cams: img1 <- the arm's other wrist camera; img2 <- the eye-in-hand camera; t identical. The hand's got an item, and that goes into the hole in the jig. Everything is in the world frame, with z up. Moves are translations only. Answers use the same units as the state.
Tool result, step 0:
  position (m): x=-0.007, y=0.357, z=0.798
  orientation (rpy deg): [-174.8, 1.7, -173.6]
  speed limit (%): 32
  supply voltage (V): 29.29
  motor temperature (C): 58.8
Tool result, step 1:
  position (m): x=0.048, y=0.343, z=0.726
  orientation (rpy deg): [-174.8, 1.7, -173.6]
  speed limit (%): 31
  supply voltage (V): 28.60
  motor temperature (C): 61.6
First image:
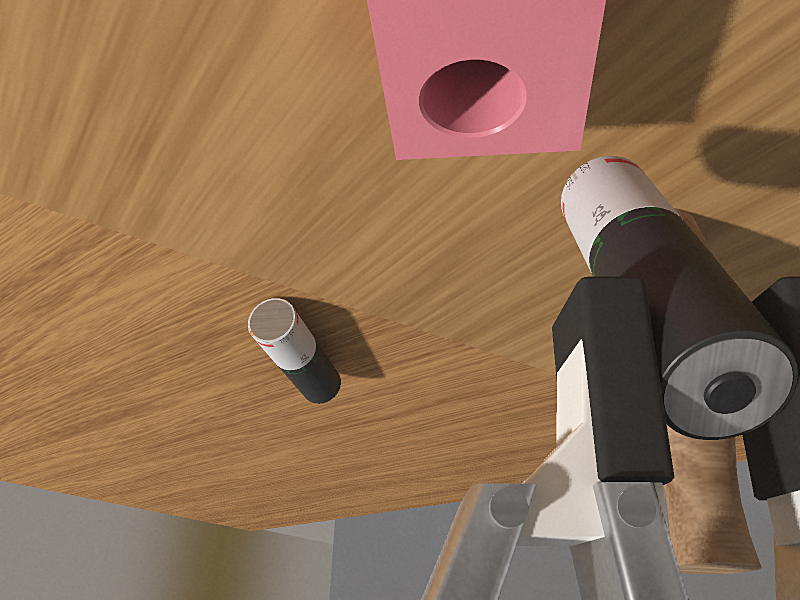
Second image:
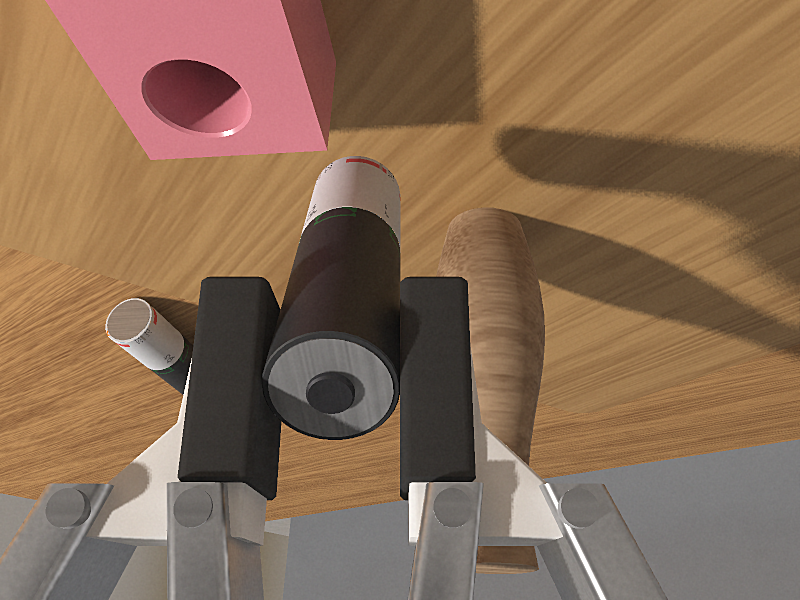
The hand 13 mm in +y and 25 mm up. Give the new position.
x=0.048, y=0.356, z=0.751
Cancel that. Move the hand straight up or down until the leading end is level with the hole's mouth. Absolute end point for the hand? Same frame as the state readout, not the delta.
x=0.048, y=0.343, z=0.720
